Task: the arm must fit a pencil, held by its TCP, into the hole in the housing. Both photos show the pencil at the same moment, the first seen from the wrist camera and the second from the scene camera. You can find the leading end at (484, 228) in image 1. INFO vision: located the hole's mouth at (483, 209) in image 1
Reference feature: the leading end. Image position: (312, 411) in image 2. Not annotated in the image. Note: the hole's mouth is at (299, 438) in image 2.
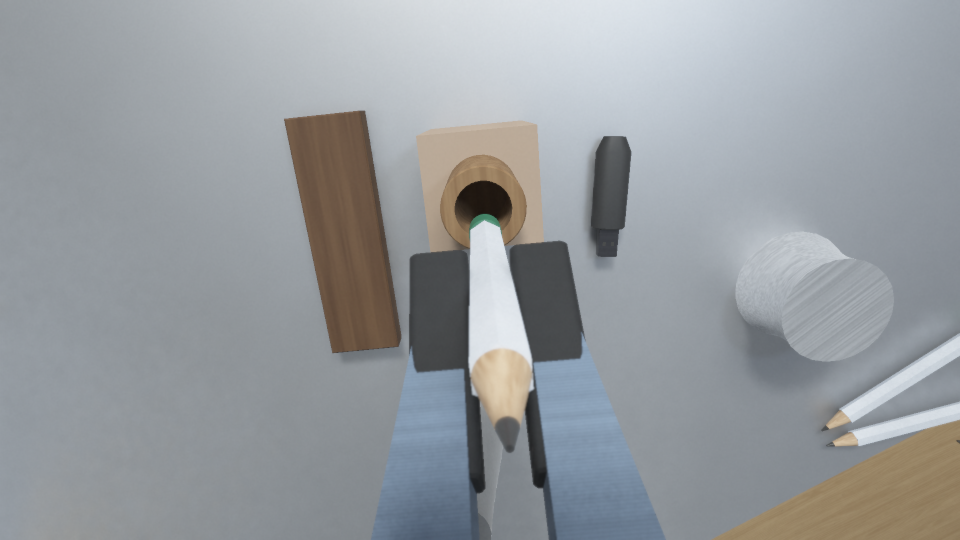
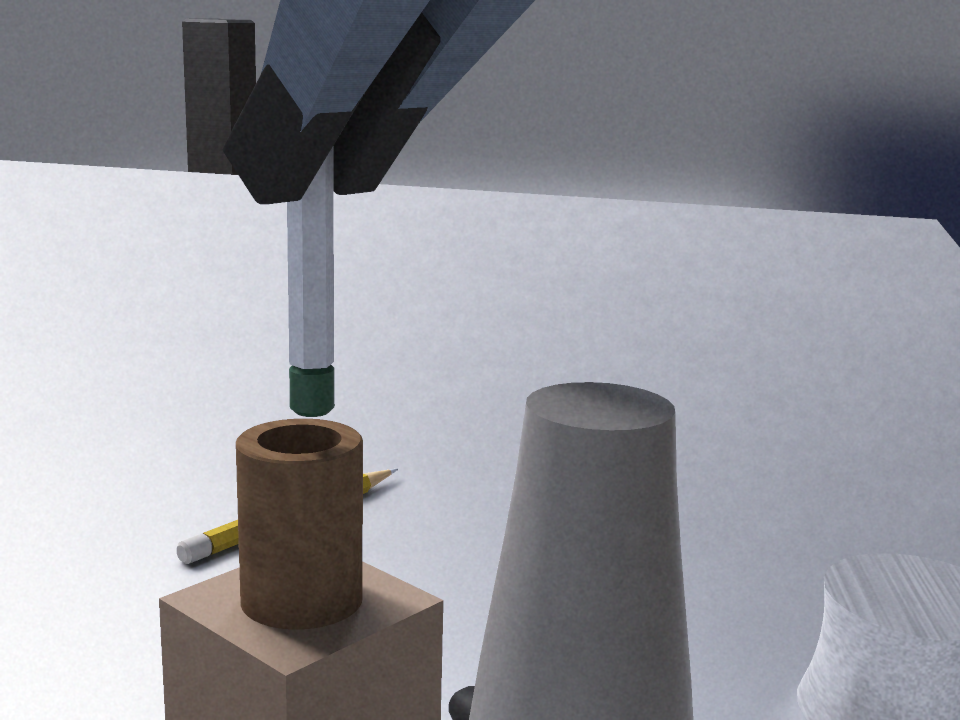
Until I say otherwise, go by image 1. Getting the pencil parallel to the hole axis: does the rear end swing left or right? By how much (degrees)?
0°
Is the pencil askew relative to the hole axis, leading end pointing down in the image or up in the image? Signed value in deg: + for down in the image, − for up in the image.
0
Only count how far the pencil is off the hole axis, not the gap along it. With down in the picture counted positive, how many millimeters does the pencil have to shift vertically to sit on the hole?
-4 mm
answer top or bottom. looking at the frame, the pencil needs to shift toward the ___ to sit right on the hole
top
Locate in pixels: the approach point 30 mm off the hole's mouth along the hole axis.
(485, 236)
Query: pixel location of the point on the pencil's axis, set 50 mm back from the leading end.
(492, 296)
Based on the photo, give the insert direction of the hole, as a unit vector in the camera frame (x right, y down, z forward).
[-0.01, -0.30, 0.95]
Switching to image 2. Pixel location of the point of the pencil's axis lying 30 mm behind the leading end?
(310, 242)
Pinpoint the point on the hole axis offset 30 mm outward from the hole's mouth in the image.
(297, 274)
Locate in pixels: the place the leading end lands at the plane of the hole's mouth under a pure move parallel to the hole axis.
(312, 444)
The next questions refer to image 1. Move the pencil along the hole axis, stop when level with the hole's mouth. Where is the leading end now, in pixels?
(484, 223)
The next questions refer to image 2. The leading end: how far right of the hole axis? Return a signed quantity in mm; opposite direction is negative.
2
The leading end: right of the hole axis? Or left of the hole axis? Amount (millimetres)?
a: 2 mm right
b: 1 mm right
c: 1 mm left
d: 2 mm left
a
